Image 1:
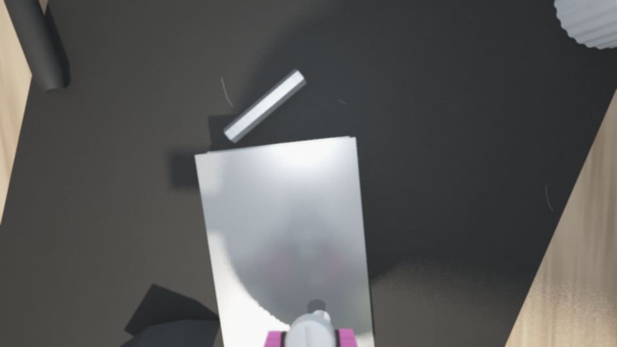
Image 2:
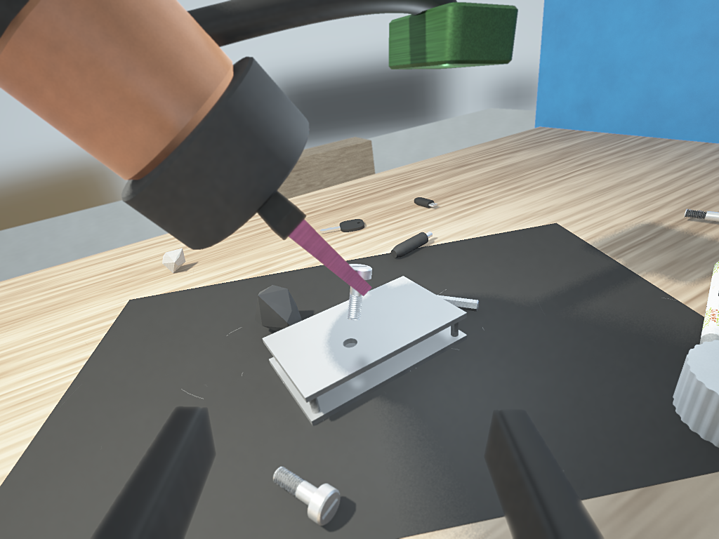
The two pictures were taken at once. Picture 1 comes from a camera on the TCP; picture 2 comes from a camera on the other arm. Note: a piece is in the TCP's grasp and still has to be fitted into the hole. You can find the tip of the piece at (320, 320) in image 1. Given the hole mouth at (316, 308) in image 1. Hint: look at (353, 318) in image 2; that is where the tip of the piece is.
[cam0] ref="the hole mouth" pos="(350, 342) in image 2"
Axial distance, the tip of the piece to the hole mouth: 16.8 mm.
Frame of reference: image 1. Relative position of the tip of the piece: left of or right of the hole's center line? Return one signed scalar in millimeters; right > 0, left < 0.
1

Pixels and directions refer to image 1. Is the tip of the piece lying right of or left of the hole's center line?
right

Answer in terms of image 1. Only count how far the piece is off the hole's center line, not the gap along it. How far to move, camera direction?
5 mm away from the camera.

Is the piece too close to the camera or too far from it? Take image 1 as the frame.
Too close

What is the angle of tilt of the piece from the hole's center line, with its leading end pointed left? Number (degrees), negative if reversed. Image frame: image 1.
-7

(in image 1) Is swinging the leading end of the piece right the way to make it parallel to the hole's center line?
no

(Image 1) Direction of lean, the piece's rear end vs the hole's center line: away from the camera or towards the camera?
towards

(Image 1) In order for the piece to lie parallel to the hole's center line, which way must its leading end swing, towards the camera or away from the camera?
towards

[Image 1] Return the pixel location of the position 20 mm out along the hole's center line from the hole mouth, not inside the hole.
(318, 337)

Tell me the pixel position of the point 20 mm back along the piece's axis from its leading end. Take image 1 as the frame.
(314, 334)

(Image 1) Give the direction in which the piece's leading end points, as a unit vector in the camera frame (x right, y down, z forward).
[0.14, 0.20, 0.97]

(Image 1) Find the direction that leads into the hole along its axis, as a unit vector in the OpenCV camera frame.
[-0.02, -0.13, 0.99]

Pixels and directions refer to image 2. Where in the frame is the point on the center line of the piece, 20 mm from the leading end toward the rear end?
(357, 285)

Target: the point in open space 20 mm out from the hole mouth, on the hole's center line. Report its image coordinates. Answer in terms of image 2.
(345, 316)

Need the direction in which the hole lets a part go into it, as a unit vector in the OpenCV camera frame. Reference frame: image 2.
[0.14, 0.86, 0.49]

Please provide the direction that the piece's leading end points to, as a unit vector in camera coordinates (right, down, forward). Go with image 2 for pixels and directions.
[-0.10, 0.97, 0.23]

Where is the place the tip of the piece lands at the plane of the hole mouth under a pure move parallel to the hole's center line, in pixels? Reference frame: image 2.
(357, 340)

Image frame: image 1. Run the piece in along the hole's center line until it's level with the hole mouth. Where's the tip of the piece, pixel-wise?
(318, 298)
